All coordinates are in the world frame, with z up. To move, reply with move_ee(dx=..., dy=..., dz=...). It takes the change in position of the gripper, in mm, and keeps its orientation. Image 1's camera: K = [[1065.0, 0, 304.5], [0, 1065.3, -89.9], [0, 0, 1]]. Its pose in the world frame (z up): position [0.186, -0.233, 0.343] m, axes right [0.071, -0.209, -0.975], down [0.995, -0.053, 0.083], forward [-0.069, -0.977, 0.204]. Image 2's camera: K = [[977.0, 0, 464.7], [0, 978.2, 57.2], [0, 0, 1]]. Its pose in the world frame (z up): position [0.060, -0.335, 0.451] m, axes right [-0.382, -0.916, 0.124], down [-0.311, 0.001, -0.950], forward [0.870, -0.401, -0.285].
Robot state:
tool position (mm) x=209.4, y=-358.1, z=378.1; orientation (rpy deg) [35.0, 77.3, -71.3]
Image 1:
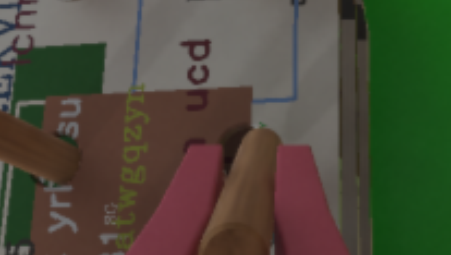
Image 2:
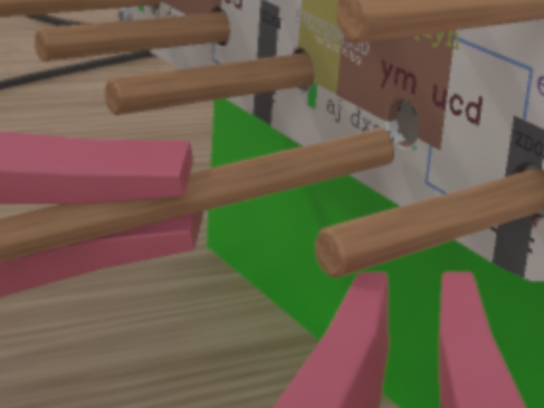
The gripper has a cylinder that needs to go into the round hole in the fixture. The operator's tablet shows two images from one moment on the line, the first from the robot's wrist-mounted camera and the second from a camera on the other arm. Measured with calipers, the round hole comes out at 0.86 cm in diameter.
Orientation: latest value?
[35.0, 77.3, -71.3]
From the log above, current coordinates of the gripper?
x=209.4, y=-358.1, z=378.1
